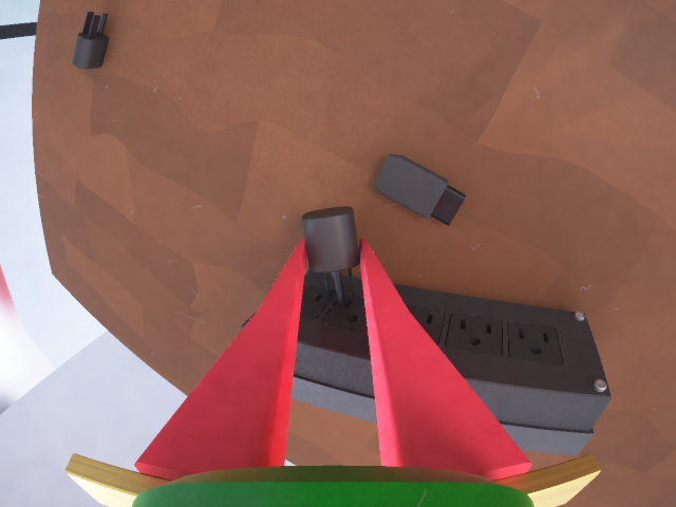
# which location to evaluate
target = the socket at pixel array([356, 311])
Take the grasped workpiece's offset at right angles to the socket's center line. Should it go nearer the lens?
Yes
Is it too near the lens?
No
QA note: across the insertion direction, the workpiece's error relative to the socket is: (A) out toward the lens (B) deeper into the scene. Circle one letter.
B
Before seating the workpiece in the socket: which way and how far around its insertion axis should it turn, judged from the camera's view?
clockwise 22°
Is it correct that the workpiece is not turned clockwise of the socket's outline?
Yes
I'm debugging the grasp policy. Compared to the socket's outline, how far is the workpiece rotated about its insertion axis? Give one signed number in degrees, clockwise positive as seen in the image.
-22°
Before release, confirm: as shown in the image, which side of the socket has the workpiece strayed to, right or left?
Left
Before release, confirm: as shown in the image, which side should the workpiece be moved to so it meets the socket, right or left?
Right
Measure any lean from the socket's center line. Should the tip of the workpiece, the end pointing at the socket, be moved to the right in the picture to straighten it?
No
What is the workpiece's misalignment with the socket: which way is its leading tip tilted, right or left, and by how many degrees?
Right, 8 degrees
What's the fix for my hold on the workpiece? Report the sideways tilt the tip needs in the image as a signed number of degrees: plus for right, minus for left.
-8°
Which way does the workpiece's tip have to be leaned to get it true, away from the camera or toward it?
Away
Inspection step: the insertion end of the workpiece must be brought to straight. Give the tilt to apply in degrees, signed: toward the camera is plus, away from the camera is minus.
-10°
